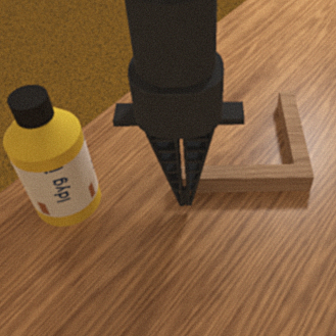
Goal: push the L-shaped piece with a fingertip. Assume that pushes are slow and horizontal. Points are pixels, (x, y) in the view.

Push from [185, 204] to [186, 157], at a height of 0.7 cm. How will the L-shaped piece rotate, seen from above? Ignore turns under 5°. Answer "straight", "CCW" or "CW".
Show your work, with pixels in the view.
In the view, it goes mostly up.
The center of mass is at [267, 155].
The push's line passes left of the center of mass.
Pushing up, left of the center of mass, turns it clockwise.
Answer: CW
